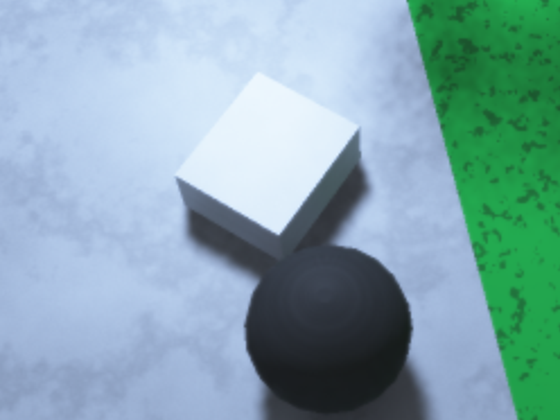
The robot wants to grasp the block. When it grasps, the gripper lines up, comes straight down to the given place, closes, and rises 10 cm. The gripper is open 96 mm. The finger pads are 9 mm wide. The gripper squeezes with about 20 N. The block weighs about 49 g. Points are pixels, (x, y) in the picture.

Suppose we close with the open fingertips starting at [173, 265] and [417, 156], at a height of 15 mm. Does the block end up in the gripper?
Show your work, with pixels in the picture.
Way in: clear.
The fingers overlap it by 8 mm from their tips.
They only catch its edge, so the first finger pushes it aside.
Answer: No
